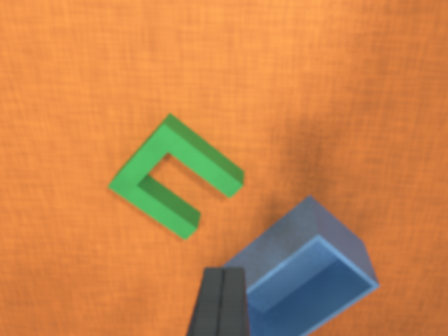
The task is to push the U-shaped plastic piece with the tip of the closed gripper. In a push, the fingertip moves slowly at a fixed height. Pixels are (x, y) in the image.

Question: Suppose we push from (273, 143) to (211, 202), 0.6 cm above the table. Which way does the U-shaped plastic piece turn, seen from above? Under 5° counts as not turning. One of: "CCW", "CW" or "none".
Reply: CW
